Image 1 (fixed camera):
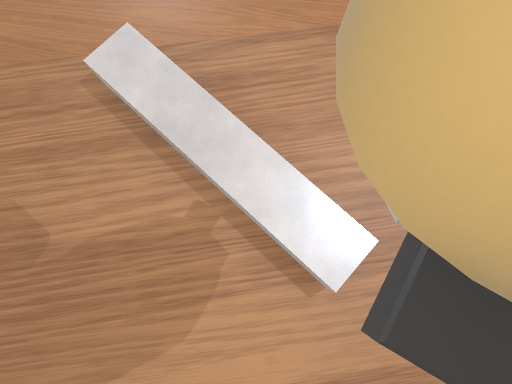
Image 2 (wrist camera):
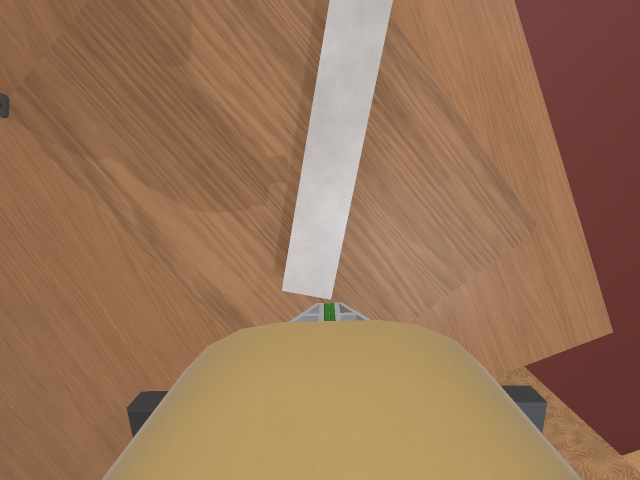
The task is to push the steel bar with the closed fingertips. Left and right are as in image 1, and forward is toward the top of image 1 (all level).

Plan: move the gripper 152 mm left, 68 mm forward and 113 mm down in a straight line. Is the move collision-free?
Yes
